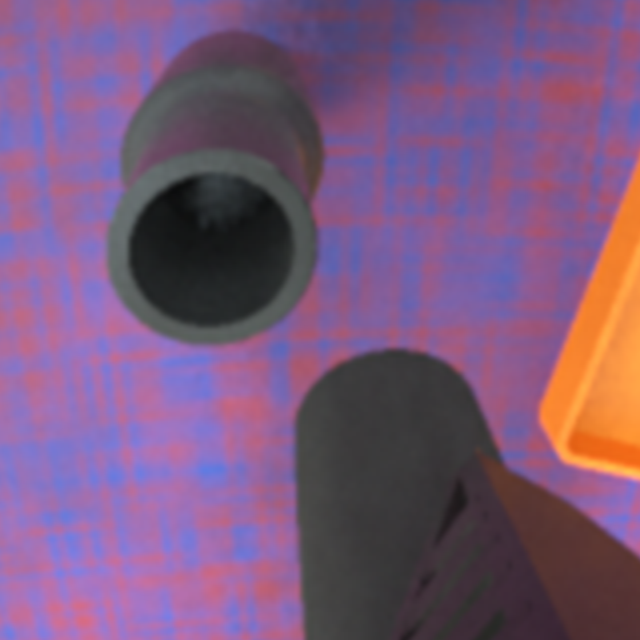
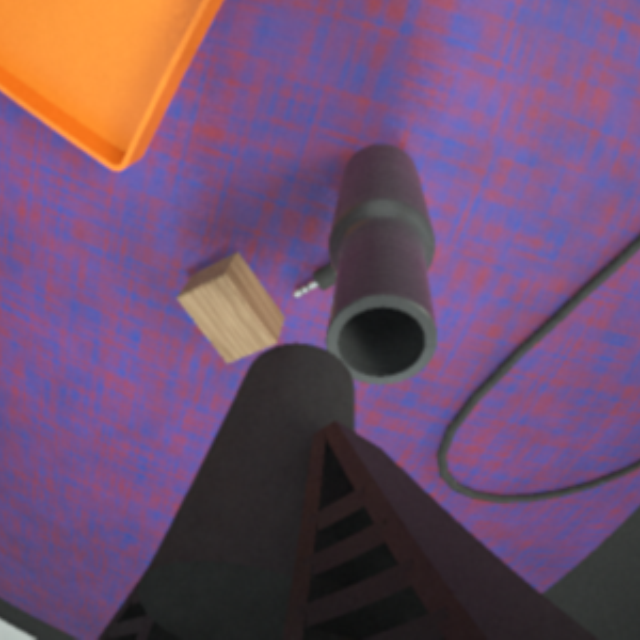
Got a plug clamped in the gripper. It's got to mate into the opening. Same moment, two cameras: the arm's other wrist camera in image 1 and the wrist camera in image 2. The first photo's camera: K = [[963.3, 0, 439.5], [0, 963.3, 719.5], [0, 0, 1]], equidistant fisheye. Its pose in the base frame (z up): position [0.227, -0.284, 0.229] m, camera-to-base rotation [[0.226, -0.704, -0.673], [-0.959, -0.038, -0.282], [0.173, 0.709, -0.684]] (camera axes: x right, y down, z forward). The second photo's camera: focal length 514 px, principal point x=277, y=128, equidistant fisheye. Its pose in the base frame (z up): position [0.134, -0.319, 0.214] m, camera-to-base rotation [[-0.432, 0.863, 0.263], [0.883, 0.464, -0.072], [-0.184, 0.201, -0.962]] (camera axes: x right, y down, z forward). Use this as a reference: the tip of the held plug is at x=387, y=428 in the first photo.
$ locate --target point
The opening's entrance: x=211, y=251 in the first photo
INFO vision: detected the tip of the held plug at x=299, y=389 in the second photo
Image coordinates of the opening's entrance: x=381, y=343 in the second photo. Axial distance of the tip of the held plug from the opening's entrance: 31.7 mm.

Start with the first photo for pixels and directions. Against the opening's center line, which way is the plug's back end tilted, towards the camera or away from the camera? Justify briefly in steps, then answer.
If it were straight, the plug would be seen about 29° from end-on
It's seen about 36° from end-on
Its back end leans 36 - 29 = 7° away from the camera, so its tip points towards the camera
Answer: away
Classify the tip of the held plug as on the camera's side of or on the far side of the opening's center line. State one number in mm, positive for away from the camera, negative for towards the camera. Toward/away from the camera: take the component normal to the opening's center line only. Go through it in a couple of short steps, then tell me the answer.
The first photo: tip at x=387, y=428, opening at x=211, y=251
The second photo: tip at x=299, y=389, opening at x=381, y=343
Let g be the gap along the axis, d the offset away from the first photo's camera, and s the offset to the right in the first photo
s ≈ 15.9 mm
In the first photo it looks 14.7 mm out along the axis: 0.3 g + 0.93 d - 0.22 s = 14.7
In the second photo it looks 7.6 mm out along the axis: 0.58 g - 0.78 d - 0.23 s = 7.6
Solving: g = 31.9 mm, d = 9.3 mm
Answer: +9.3
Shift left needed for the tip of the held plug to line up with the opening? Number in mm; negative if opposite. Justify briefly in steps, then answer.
Tip at x=387, y=428, opening at x=211, y=251
Gap along the axis ≈ 31.7 mm
Pushed straight in, it lands at x=353, y=306
Its miss has a component of 136.1 px right
Scale that way ≈ 8.58 px/mm
Offset = 136.1 / 8.58 = 15.9 mm
Answer: +15.9
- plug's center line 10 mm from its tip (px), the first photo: x=402, y=496
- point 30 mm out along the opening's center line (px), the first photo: x=201, y=353
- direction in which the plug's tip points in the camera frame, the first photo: [-0.17, -0.79, 0.59]
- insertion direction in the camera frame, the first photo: [-0.17, -0.71, 0.68]
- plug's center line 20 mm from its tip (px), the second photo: x=279, y=473
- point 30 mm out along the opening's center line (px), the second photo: x=378, y=440
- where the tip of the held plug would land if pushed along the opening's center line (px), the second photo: x=321, y=292
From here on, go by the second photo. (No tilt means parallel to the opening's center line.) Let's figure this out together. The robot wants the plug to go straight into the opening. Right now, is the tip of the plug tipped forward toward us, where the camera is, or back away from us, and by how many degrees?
Back away from us, 7 degrees.
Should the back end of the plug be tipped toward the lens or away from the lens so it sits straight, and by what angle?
Away from the lens, 7°
